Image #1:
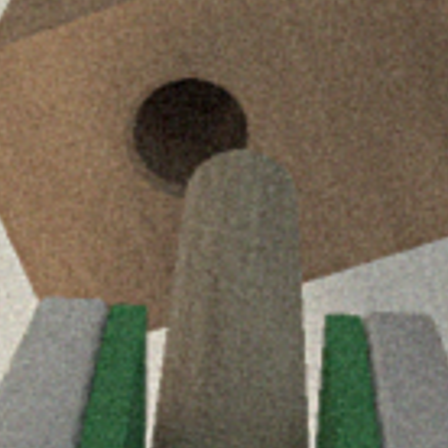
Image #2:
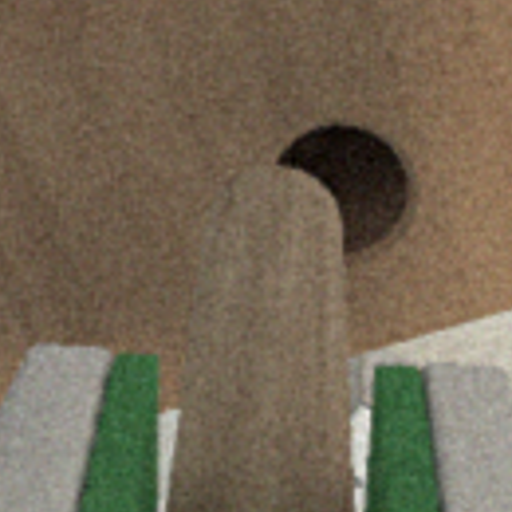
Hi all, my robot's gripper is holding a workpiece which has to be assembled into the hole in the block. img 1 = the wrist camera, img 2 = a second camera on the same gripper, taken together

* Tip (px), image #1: (241, 203)
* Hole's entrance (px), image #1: (191, 136)
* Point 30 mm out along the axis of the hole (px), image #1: (181, 269)
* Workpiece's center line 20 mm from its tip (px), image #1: (236, 303)
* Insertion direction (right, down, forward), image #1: [-0.01, -0.45, 0.89]
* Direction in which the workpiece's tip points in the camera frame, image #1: [0.02, -0.45, 0.89]
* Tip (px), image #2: (273, 230)
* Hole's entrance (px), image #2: (338, 194)
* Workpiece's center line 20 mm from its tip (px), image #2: (267, 352)
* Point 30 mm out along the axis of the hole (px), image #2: (336, 362)
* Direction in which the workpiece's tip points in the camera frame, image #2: [0.02, -0.45, 0.89]
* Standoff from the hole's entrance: 12.3 mm
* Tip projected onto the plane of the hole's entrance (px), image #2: (279, 172)
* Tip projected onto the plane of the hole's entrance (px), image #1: (240, 154)
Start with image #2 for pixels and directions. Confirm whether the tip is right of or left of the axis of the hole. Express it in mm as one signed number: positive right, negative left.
-4.9
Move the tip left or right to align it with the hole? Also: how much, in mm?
4.9 mm right
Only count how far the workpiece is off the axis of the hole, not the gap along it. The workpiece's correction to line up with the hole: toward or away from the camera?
Away
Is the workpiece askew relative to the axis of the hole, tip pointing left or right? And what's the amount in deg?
1 degree left
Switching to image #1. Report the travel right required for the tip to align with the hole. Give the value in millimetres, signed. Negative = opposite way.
-4.9
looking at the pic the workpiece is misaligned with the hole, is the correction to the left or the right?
to the left
